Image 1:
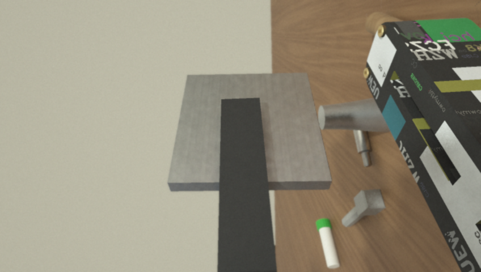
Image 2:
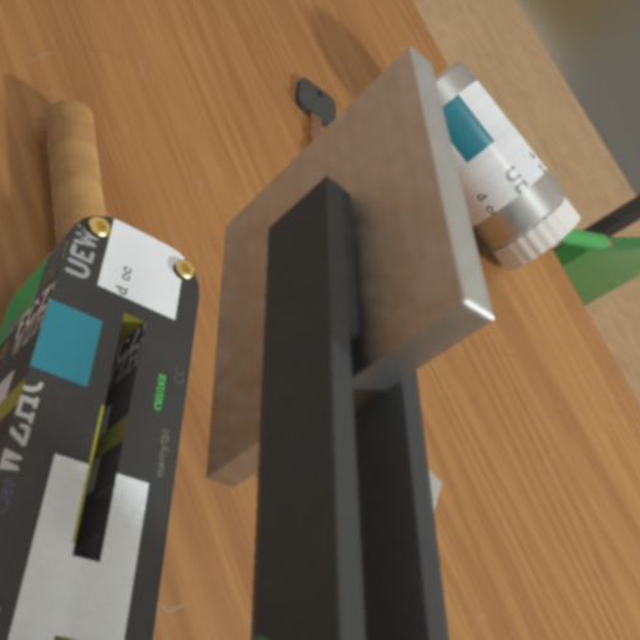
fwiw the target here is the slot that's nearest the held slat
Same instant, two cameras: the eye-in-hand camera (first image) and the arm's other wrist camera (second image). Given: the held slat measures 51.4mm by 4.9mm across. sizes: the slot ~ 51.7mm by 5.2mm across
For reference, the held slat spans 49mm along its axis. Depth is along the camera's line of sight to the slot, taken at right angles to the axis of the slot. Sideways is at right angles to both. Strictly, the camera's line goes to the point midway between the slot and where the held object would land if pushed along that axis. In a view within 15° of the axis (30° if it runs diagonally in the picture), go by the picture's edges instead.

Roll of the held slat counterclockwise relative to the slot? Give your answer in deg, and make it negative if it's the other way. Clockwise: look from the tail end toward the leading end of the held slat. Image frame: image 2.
0
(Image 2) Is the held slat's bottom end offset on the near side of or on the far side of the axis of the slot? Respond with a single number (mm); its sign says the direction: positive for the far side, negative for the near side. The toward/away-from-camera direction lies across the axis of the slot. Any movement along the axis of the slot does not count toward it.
0.9
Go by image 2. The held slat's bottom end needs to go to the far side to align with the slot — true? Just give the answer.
No
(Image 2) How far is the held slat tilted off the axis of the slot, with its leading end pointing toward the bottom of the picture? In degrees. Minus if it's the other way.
1
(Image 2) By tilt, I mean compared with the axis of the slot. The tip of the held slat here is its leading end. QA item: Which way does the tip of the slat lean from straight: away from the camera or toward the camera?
The tip leans 3° toward the camera.
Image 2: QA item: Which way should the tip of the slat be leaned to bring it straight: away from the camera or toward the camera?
The tip should be leaned 3° away from the camera.
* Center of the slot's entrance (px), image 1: (419, 119)
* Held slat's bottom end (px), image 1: (316, 123)
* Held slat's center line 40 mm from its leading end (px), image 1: (204, 124)
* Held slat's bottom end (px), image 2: (228, 340)
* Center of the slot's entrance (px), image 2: (113, 424)
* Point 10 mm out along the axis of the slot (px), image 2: (139, 403)
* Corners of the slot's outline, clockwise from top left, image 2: (124, 312), (145, 322), (100, 562), (72, 555)
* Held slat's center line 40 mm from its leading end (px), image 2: (398, 198)
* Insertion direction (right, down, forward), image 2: [-0.66, 0.49, 0.57]
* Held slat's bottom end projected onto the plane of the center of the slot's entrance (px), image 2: (119, 425)
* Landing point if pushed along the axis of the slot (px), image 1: (420, 117)
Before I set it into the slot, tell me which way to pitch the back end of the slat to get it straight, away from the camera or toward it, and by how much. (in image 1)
Toward the camera by 2°
